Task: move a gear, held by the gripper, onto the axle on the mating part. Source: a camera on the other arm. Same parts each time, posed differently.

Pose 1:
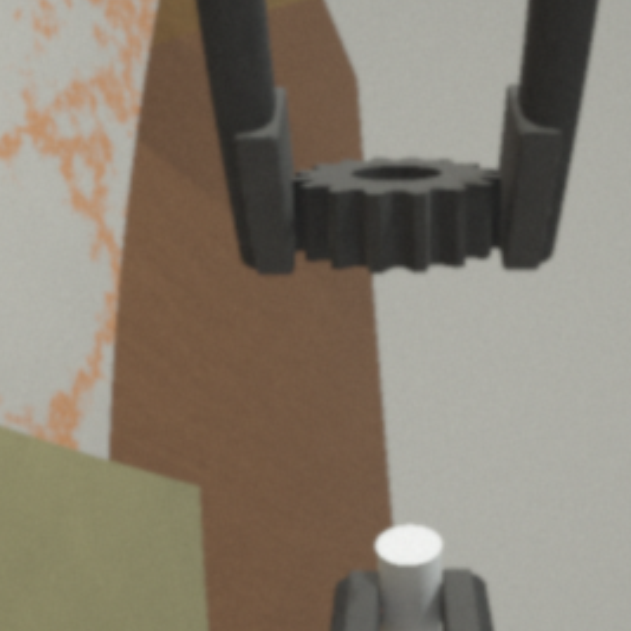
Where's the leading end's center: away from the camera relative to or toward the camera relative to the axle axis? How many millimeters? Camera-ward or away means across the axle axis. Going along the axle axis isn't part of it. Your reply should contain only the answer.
2 mm away

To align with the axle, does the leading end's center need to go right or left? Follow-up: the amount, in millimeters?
0 mm

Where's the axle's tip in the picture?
(408, 544)

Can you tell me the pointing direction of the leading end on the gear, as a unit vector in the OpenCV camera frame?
[0.01, 0.91, 0.42]

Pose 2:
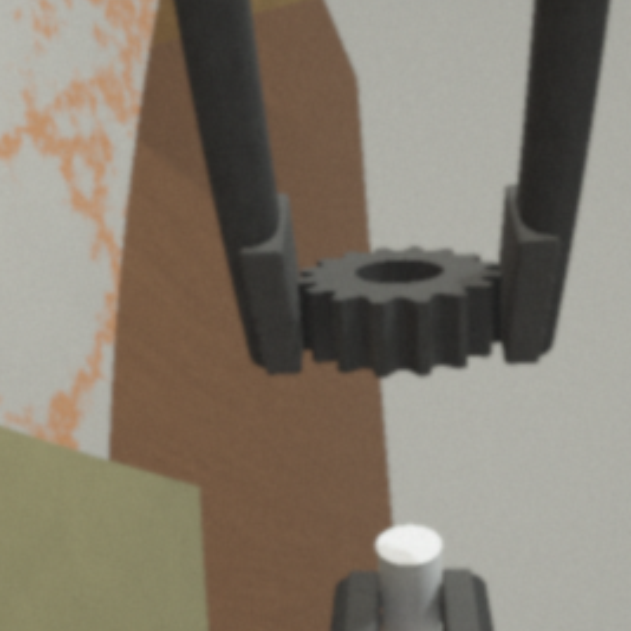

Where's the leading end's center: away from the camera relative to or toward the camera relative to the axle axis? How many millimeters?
0 mm

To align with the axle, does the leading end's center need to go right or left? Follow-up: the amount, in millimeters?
0 mm

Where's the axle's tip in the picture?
(408, 544)

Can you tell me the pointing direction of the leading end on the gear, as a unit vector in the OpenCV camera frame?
[0.03, 0.92, 0.38]

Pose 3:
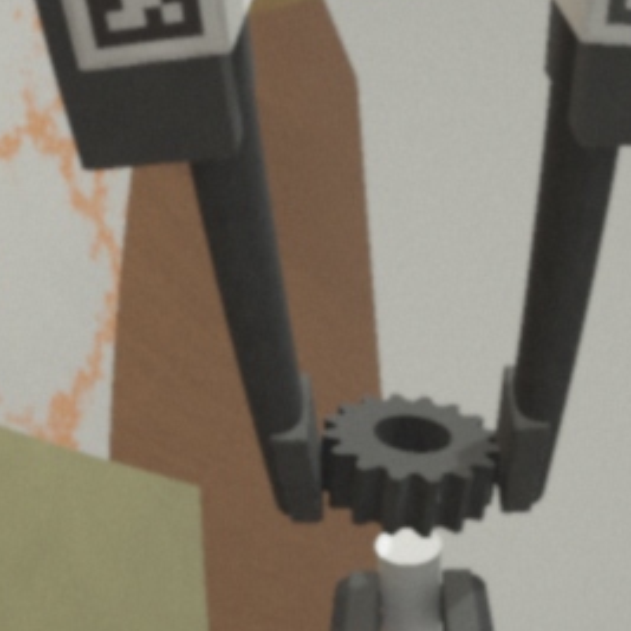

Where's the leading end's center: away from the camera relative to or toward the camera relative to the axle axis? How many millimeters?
4 mm away

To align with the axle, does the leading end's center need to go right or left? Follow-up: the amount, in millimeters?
0 mm

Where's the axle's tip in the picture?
(408, 544)

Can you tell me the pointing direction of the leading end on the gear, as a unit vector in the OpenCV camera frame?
[-0.11, 0.92, 0.38]

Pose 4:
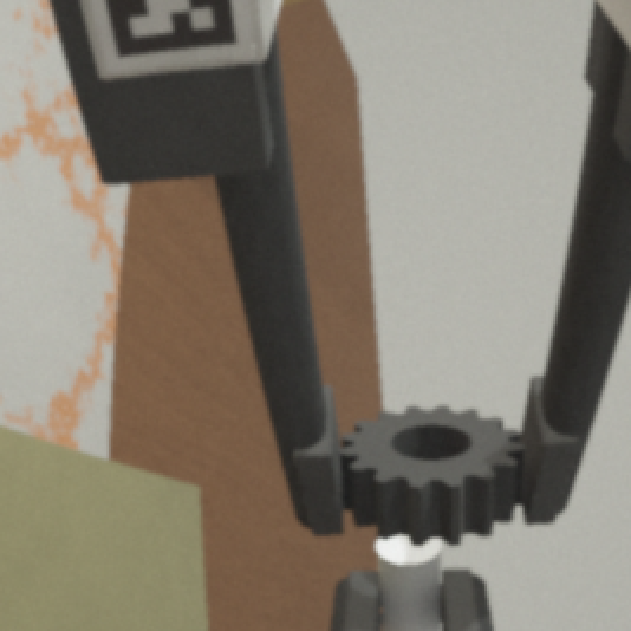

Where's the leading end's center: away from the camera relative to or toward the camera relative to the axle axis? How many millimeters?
0 mm

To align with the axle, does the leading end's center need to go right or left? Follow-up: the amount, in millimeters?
5 mm left

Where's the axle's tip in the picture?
(408, 544)

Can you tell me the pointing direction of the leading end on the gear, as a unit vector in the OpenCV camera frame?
[0.02, 0.94, 0.34]

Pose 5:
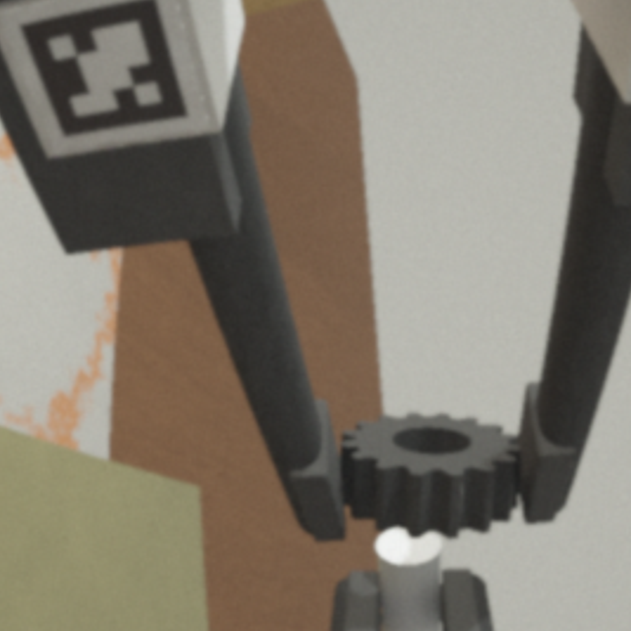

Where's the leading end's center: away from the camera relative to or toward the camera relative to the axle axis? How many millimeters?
0 mm

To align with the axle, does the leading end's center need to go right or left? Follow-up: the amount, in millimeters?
4 mm left

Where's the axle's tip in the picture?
(408, 544)

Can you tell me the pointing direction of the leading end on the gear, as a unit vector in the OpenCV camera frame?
[-0.03, 0.97, 0.24]

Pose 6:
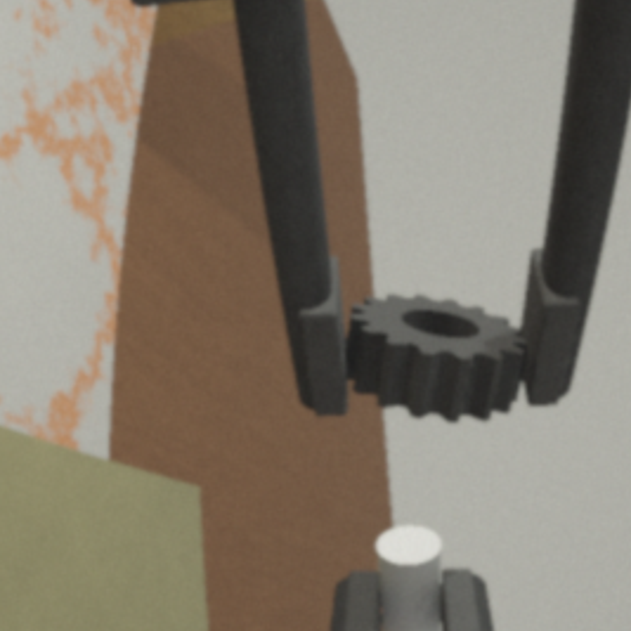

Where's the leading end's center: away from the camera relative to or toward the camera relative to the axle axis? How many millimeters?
11 mm away

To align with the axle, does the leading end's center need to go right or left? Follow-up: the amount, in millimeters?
5 mm left

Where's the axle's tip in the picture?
(408, 544)

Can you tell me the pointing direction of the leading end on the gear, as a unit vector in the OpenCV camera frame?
[-0.15, 0.92, 0.37]

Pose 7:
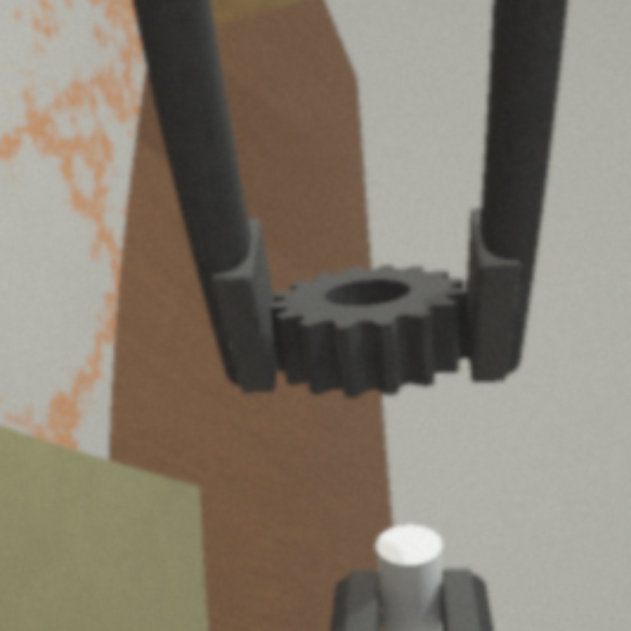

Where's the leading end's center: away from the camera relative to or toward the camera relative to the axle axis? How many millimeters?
3 mm away

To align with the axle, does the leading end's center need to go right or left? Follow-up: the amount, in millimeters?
5 mm right

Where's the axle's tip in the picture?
(408, 544)

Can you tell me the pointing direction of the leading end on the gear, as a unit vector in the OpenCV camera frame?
[0.07, 0.92, 0.39]

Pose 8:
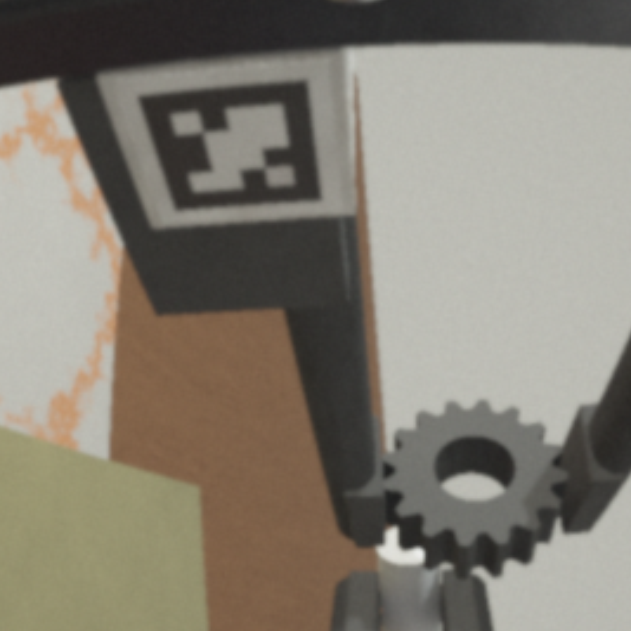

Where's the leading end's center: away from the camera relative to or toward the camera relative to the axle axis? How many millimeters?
1 mm away

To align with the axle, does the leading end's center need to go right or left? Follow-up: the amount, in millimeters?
13 mm left

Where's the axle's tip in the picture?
(408, 544)

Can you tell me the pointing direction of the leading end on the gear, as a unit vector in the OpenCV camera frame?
[0.02, 0.72, 0.69]
